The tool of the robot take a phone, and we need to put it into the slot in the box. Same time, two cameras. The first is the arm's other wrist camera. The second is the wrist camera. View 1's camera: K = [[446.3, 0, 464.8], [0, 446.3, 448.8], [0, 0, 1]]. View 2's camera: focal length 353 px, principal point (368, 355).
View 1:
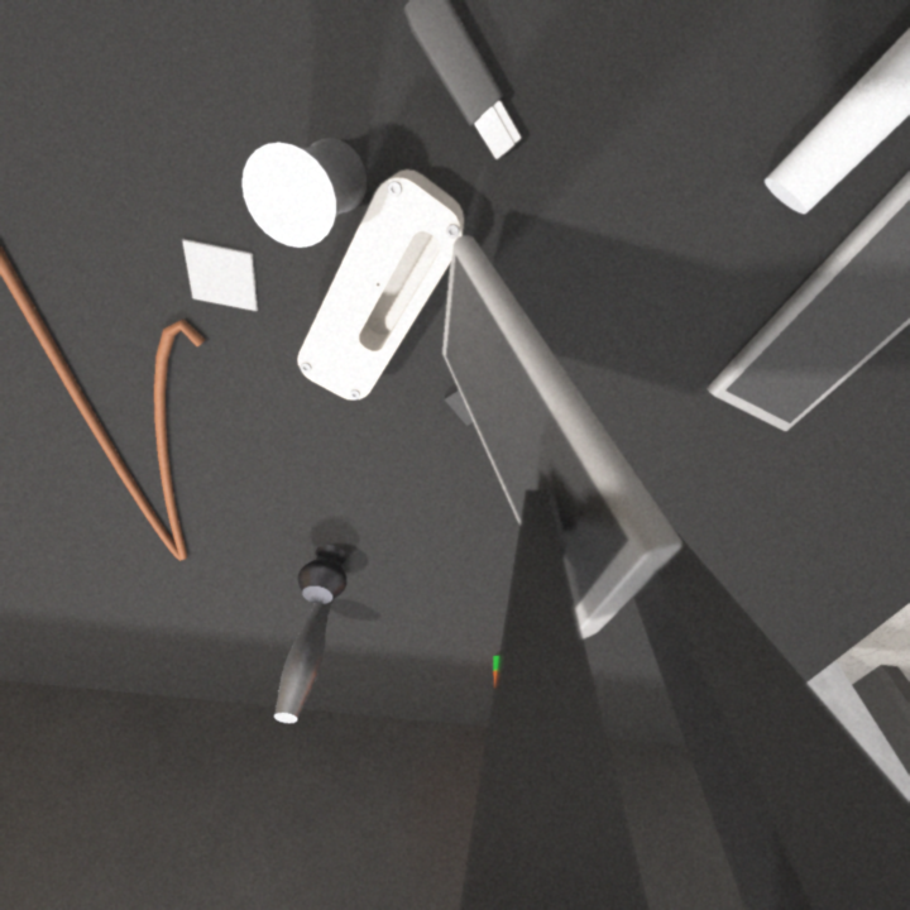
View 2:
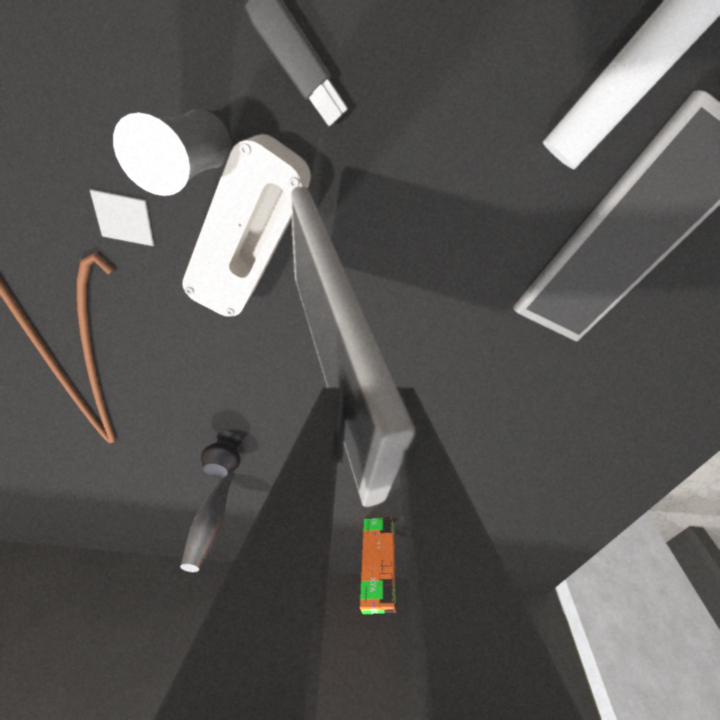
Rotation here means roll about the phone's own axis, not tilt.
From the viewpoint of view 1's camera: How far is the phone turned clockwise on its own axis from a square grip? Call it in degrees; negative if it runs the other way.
6.7
